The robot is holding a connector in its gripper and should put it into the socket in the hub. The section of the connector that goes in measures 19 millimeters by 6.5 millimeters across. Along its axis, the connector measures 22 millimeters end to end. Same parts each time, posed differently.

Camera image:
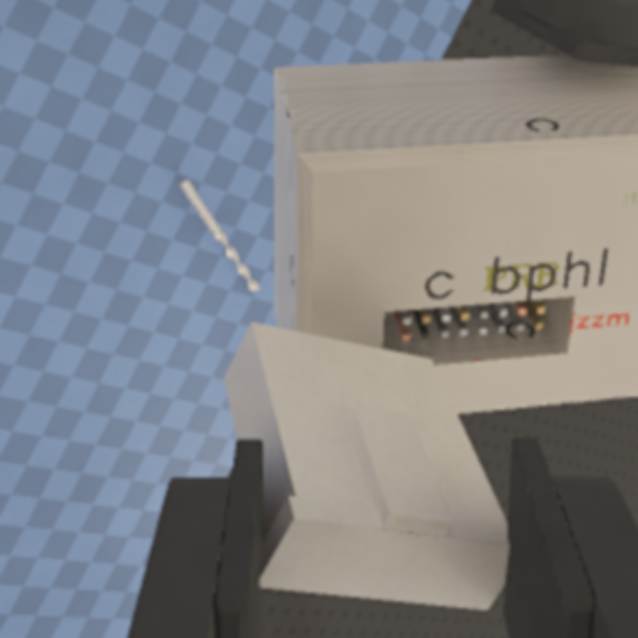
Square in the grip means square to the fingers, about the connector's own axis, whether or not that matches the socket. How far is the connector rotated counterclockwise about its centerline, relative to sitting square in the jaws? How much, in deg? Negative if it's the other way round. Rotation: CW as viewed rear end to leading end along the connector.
-25
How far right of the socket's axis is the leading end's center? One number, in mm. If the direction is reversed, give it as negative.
-14.7
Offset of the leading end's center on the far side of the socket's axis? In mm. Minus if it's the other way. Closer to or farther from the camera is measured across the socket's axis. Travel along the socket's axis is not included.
-5.8
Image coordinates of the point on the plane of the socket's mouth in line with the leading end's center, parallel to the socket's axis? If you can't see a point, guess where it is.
(323, 338)

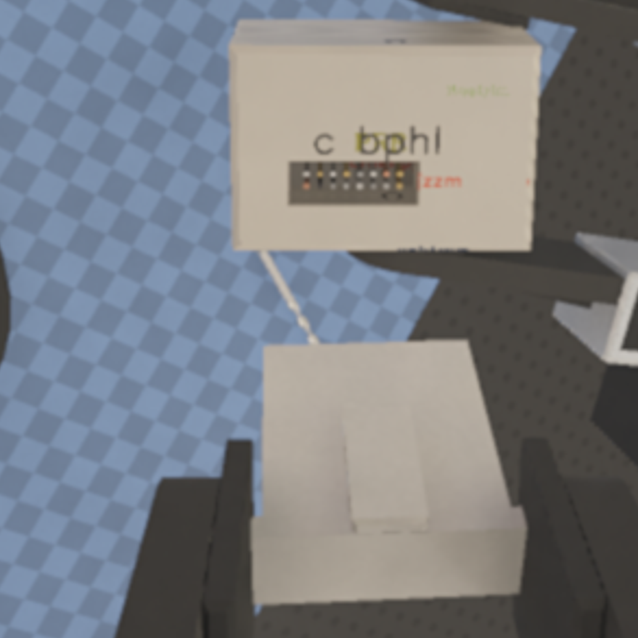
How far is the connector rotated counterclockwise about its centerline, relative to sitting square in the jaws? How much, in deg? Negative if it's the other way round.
0
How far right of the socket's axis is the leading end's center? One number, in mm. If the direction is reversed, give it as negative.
-0.6
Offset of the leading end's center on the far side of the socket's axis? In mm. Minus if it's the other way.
-2.0
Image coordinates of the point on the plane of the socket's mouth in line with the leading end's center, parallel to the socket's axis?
(348, 171)
